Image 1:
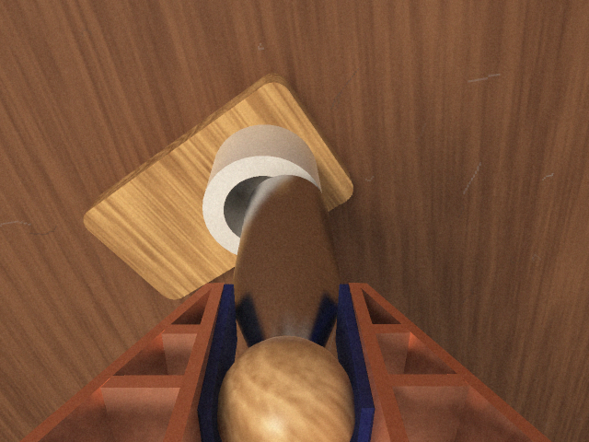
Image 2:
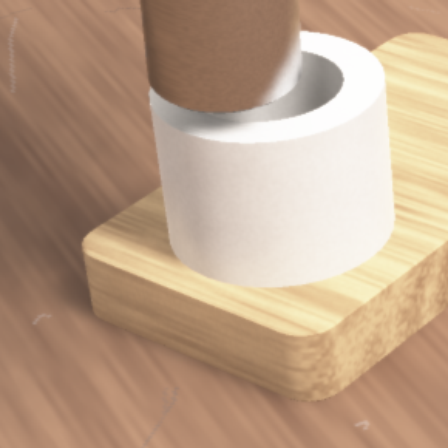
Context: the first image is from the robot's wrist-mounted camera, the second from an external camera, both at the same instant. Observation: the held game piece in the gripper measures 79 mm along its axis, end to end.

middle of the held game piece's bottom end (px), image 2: (225, 73)
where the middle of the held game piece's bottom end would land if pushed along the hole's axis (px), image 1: (286, 204)
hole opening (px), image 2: (266, 84)
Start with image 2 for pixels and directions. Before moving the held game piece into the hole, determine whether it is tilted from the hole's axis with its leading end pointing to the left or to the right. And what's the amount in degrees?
left, 2°
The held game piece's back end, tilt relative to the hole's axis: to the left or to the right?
right
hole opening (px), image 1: (263, 212)
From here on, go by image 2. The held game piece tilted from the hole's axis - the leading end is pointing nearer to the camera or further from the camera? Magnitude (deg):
further, 4°
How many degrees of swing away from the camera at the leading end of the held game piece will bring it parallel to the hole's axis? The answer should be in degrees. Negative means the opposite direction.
-4
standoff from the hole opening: 4.7 mm
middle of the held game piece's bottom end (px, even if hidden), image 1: (286, 212)
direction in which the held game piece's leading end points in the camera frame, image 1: [-0.01, -0.46, 0.89]
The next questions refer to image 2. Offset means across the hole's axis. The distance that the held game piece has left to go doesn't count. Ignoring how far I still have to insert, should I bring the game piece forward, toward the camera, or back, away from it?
I should bring it back.
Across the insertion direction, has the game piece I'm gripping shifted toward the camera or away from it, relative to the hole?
It has shifted toward the camera.
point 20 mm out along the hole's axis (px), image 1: (262, 250)
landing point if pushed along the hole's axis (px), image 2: (228, 100)
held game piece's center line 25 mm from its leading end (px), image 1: (286, 257)
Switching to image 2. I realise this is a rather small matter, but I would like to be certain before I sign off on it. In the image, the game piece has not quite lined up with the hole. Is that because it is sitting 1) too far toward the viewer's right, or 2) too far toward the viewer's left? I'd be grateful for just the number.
2
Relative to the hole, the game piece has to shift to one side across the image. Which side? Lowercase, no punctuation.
right
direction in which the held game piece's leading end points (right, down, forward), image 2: [0.01, 0.76, 0.64]
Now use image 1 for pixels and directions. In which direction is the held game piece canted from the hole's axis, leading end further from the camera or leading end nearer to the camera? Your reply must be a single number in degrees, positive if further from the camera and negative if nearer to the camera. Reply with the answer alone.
4
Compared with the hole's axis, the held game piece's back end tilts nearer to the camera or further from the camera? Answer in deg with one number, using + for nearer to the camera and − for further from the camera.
4
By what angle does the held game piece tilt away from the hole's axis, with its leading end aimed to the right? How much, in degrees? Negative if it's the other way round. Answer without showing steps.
1
